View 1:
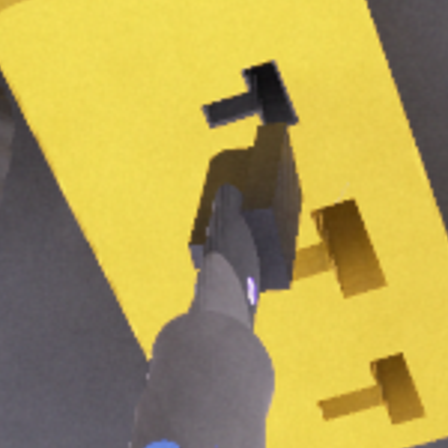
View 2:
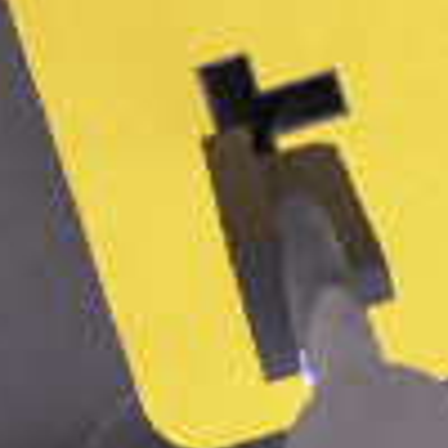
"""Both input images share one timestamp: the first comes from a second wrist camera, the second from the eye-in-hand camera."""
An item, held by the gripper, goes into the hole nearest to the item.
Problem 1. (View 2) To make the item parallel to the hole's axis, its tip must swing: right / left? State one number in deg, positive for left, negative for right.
-14
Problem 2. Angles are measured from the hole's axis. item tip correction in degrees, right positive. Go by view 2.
14
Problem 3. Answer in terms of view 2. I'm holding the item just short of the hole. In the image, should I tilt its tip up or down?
Down
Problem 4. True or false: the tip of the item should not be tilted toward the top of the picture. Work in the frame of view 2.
True
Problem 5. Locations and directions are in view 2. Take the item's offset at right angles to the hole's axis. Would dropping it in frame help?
No
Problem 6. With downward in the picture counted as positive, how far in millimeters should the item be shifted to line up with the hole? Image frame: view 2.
-2.0 mm
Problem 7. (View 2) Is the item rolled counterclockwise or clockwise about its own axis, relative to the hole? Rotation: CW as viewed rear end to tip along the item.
Clockwise
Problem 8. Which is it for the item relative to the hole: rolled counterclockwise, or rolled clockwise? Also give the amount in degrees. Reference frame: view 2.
Clockwise, 6°
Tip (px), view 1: x=255, y=154
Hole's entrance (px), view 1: x=246, y=104
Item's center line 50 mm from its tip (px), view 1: x=205, y=408
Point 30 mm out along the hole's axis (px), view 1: x=283, y=267
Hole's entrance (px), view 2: x=278, y=111
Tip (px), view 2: x=272, y=166
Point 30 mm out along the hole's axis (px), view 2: x=240, y=192
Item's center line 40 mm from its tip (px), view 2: x=368, y=428
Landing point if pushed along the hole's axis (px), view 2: x=286, y=134
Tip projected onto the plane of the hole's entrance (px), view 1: x=241, y=93
